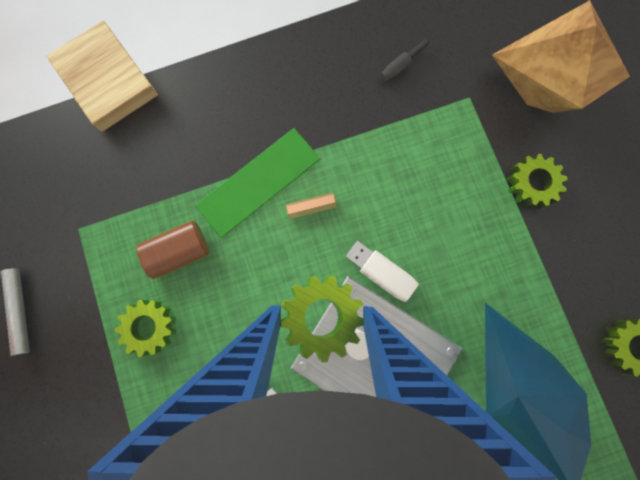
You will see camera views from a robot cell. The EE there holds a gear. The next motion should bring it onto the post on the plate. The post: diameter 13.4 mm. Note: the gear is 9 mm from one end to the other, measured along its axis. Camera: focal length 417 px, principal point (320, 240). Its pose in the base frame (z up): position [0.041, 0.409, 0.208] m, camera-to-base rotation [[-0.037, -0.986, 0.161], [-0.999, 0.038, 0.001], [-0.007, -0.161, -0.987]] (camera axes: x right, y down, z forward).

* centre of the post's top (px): (359, 346)
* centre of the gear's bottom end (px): (319, 317)
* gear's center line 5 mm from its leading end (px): (322, 317)
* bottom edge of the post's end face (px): (359, 360)
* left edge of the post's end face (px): (346, 346)
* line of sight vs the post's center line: 7 deg
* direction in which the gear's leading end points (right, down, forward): [-0.16, 0.13, 0.98]
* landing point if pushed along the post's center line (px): (320, 315)
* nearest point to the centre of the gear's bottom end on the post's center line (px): (368, 355)
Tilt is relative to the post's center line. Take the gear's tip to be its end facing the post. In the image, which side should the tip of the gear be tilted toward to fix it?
Right
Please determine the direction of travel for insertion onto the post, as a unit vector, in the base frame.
[0.00, 0.00, -1.00]
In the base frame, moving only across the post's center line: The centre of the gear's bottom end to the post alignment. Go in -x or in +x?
-x
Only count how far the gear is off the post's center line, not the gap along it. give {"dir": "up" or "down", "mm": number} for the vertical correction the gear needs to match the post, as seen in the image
{"dir": "down", "mm": 15}
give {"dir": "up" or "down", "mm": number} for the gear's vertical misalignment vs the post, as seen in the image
{"dir": "up", "mm": 15}
